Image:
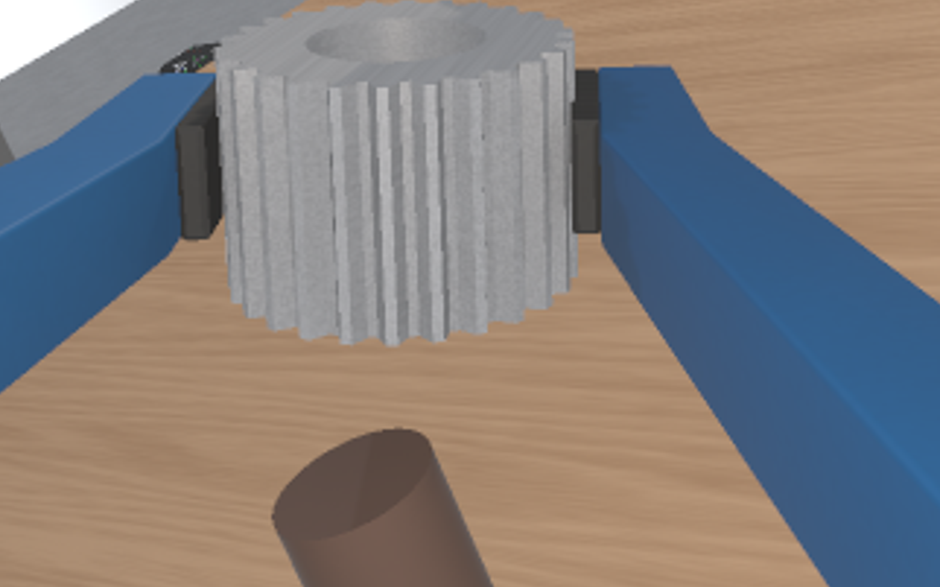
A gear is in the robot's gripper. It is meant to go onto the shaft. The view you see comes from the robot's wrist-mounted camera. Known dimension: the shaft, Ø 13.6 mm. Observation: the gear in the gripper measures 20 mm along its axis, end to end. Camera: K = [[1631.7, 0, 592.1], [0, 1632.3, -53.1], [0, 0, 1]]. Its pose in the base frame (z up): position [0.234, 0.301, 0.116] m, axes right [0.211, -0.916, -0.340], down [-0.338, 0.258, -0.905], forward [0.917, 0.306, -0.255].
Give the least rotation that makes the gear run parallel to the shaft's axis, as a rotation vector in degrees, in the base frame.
[-17, -9, 0]
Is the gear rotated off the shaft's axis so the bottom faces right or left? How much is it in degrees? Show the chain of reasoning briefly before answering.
Bottom at [405, 271]
20 mm back along its center line: [396, 41]
If it were straight, that would be at [314, 61]
The difference has a component of 83.2 px right
At about 12.38 px/mm, that's 83.2 / 12.38 = 6.7 mm
Its rear end leans asin(6.7 / 20) = 20° that way, so its bottom points left
Answer: 20 deg left
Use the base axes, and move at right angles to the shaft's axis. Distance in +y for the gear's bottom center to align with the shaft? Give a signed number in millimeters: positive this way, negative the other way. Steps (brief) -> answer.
Move right ≈ -10.7 mm, along [0.52, -0.85, 0.00]
Move away from the camera ≈ -9.1 mm, along [0.85, 0.52, 0.00]
y: -10.7 × -0.85 + -9.1 × 0.52 = 4.4 mm
Answer: 4.4
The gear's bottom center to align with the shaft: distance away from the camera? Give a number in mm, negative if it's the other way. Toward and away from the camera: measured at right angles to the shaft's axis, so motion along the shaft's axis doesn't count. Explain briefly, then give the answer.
Bottom at [405, 271], shaft at [352, 482]
Gap along the axis ≈ 10.4 mm
Pushed straight on, it lands at [449, 375]
Its miss has a component of 51.8 px away from the camera
Scale that way ≈ 5.68 px/mm
Offset = 51.8 / 5.68 = 9.1 mm
Answer: -9.1
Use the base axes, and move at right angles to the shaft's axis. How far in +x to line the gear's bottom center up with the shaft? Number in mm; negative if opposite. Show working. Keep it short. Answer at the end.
Move right ≈ -10.7 mm, along [0.52, -0.85, 0.00]
Move away from the camera ≈ -9.1 mm, along [0.85, 0.52, 0.00]
x: -10.7 × 0.52 + -9.1 × 0.85 = -13.3 mm
Answer: -13.3
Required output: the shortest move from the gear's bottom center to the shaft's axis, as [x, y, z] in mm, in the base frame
[-13.4, 4.3, 0.0]
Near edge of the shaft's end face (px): [366, 523]
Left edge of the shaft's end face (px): [272, 522]
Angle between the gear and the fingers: 90 deg
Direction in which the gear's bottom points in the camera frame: [0.01, 0.98, 0.19]
